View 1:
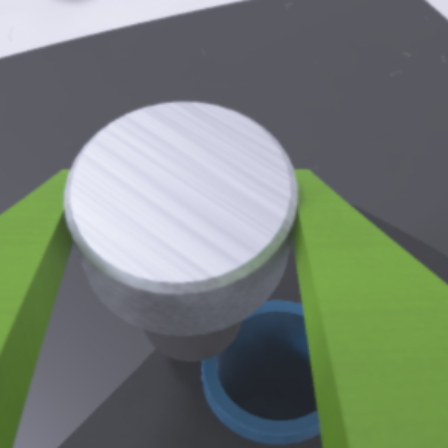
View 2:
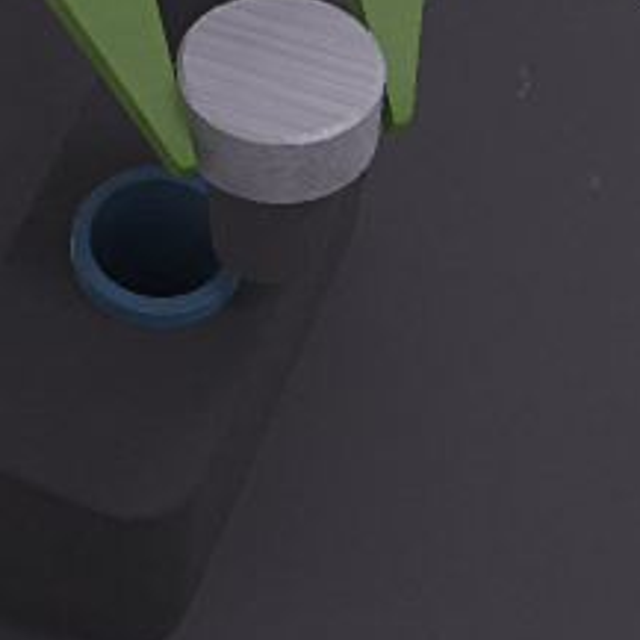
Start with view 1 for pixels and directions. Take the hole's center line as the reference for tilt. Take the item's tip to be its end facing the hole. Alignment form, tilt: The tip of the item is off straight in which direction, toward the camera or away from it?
The tip is off straight by 7° away from the camera.
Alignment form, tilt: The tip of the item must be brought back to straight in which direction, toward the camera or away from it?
The tip must be brought back 7° toward the camera.
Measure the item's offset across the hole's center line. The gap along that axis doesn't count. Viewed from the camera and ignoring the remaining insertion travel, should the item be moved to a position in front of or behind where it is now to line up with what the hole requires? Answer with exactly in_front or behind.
in_front
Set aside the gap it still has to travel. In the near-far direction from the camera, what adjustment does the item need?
Move it nearer the camera.
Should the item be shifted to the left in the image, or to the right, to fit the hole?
It should be shifted to the right.
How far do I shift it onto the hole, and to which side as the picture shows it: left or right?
15.7 mm to the right
